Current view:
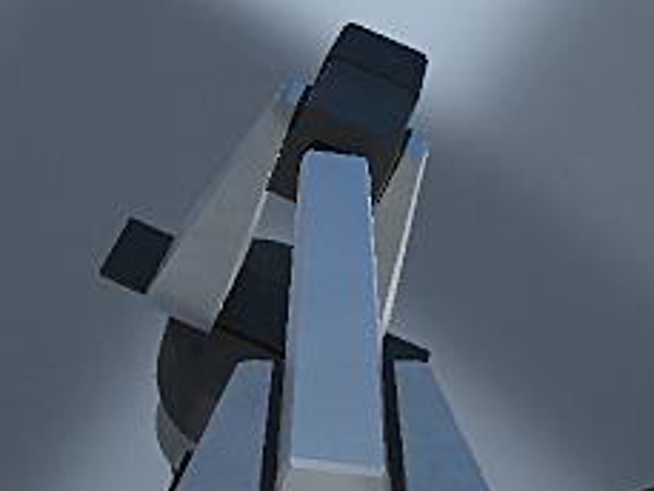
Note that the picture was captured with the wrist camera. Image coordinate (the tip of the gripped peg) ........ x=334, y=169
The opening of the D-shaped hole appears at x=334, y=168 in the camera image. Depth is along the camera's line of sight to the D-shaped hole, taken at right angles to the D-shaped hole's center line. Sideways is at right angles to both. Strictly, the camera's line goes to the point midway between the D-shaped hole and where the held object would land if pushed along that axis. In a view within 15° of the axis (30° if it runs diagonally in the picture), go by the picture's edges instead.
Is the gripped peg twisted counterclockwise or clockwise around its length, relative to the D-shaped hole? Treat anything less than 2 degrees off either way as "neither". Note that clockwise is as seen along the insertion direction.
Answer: Counterclockwise
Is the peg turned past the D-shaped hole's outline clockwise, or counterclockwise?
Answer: counterclockwise
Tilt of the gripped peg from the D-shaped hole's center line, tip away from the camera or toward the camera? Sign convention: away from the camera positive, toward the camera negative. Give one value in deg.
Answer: 0
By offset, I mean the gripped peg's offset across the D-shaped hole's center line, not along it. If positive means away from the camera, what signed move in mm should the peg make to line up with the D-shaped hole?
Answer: +2.1 mm
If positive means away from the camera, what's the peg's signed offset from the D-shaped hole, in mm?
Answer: -2.1 mm
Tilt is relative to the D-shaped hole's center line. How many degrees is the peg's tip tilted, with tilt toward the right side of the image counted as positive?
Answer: -9°
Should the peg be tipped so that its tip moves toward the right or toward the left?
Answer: Its tip should move toward the right.
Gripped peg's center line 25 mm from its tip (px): x=333, y=223
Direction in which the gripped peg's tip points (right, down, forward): [0.00, -0.30, 0.95]
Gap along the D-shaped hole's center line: 5.4 mm
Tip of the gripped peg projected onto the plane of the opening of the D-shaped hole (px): x=337, y=161
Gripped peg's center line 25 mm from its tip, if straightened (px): x=315, y=216
